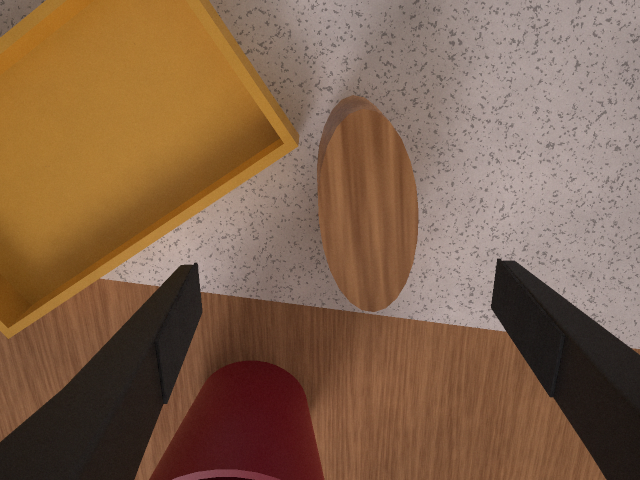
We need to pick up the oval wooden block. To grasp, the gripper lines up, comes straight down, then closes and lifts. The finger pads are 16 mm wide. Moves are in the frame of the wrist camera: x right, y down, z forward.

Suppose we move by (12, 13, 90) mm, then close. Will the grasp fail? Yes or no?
Yes

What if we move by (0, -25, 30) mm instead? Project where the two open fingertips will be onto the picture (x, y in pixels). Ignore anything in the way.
(220, 207) and (464, 204)

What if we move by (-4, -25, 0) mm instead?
(187, 201) and (481, 197)

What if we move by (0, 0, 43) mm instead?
(226, 277) and (455, 273)

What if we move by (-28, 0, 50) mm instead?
(156, 275) and (377, 272)

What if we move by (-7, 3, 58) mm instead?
(215, 282) and (427, 279)

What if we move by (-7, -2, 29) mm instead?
(200, 274) and (446, 271)

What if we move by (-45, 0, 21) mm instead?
(78, 283) and (336, 279)

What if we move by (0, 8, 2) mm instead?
(201, 314) and (491, 309)
